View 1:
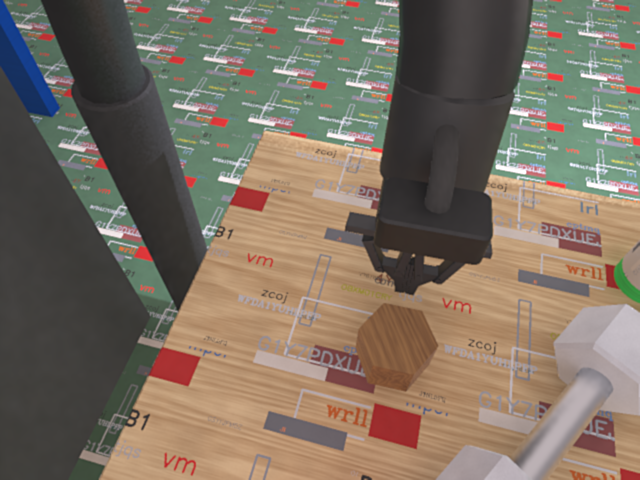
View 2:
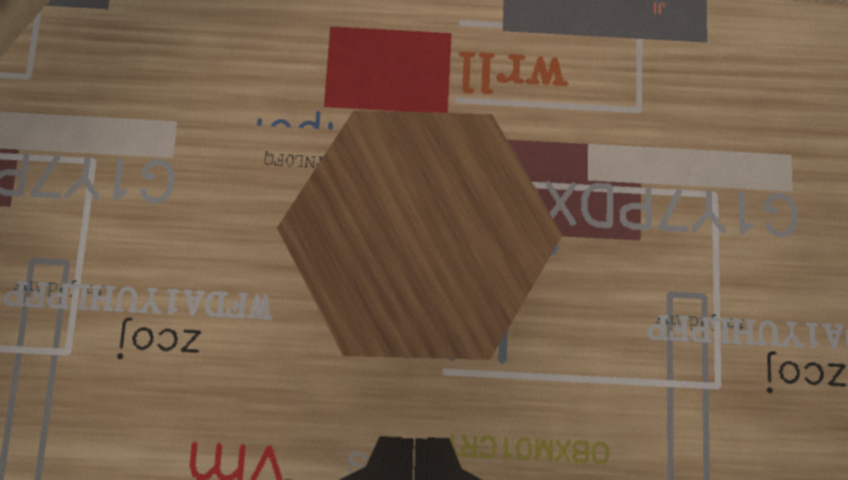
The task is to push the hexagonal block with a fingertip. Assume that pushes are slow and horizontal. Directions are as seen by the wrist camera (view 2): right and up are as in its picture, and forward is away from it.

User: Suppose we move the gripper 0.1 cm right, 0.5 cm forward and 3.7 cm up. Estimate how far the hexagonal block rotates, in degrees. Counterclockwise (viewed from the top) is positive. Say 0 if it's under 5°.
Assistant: 0

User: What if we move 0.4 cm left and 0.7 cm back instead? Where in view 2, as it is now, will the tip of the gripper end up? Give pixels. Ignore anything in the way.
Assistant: [394, 476]

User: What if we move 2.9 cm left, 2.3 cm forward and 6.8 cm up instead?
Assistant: [305, 167]

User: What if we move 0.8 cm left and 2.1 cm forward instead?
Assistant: [386, 427]

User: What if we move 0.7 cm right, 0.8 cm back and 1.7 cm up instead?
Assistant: [444, 393]

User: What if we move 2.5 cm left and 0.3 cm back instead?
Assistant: [297, 468]
